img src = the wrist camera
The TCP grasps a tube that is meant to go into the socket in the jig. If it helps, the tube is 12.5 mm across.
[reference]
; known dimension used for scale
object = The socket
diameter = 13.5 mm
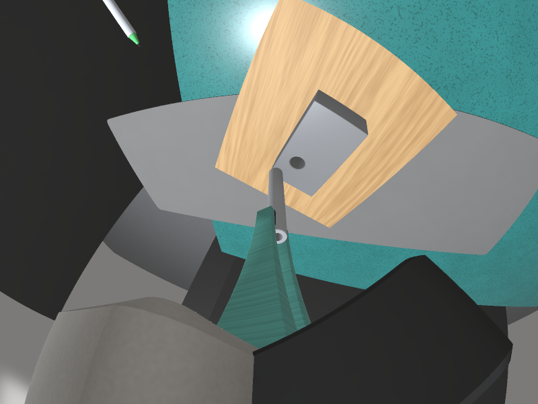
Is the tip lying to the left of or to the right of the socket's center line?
Left
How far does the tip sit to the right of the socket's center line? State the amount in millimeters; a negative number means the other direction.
-15
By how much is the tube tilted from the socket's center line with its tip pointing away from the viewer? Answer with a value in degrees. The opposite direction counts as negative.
+17.3
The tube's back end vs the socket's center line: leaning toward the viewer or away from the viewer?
Toward
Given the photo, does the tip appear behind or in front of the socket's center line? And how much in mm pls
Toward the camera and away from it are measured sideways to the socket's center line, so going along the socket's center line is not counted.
Behind, 17 mm
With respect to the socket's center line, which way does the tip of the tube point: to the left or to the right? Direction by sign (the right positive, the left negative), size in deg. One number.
-12.2
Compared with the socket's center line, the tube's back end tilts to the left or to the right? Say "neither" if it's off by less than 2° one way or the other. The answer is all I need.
Right
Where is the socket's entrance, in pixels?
(297, 163)
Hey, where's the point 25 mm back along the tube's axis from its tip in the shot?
(276, 188)
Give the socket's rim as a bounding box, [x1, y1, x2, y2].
[289, 157, 304, 169]
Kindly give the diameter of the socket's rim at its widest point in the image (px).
15 px
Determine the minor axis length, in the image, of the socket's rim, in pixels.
12 px
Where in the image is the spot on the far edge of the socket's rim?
(295, 168)
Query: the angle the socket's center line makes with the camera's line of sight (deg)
39.0°
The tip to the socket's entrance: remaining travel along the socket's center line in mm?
4 mm
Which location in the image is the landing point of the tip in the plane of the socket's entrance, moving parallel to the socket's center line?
(277, 170)
